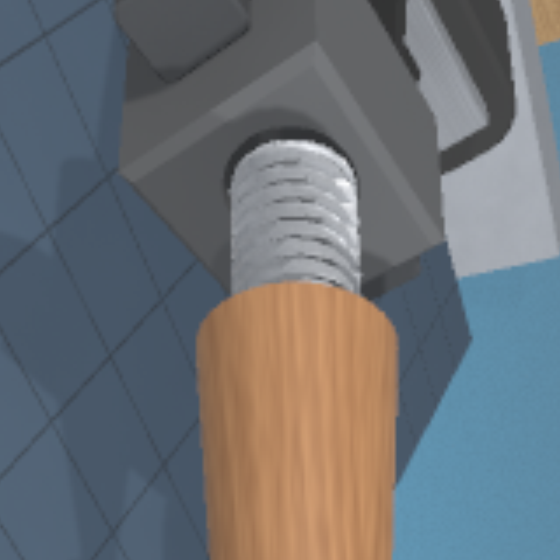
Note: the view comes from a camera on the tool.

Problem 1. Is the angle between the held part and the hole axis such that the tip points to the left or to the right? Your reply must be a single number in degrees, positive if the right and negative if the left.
-0.7
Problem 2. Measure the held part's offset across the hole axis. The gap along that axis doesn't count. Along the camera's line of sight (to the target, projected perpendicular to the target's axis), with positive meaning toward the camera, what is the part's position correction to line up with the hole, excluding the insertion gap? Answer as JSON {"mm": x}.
{"mm": -4.0}
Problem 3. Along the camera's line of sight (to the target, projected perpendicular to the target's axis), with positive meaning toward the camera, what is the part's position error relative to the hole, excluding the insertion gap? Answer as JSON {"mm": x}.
{"mm": 4.0}
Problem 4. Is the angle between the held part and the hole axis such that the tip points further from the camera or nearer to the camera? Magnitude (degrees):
8.9° nearer
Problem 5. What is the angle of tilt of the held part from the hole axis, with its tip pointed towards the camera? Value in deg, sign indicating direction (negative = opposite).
+8.9
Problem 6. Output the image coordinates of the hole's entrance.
x=291, y=190
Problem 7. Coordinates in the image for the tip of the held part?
x=294, y=187
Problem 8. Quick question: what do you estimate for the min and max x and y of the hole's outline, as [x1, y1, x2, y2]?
[222, 126, 358, 248]
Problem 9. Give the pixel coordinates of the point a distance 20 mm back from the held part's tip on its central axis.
x=296, y=329
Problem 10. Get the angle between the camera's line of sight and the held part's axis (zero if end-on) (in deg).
47.3
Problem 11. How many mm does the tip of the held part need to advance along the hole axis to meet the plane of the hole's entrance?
4.4 mm
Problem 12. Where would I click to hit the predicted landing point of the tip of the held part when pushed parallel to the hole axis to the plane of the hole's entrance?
x=293, y=161
